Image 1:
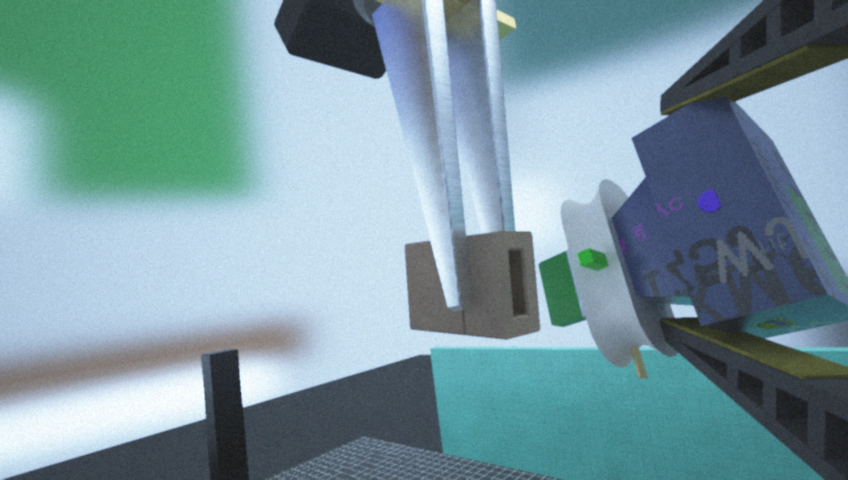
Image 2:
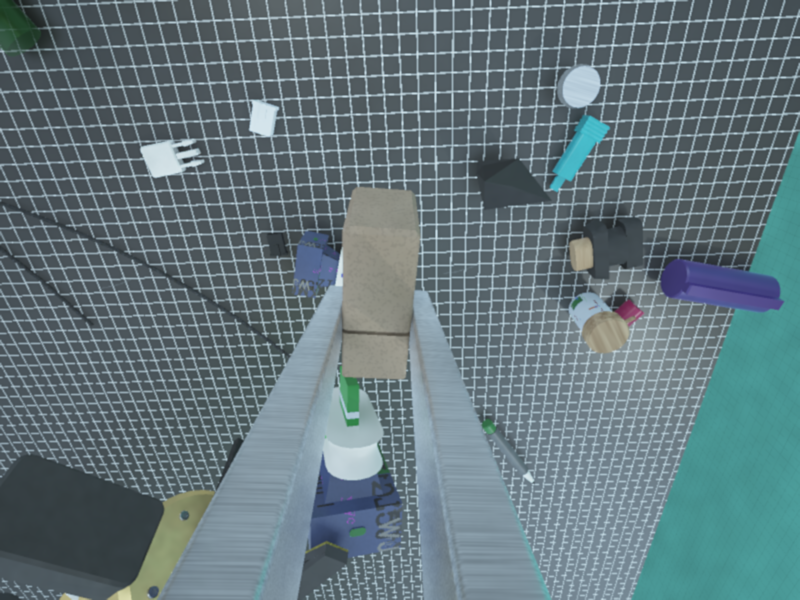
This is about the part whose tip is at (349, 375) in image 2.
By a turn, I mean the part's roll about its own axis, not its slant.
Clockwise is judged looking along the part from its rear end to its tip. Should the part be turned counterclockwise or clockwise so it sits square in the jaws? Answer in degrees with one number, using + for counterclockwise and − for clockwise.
16
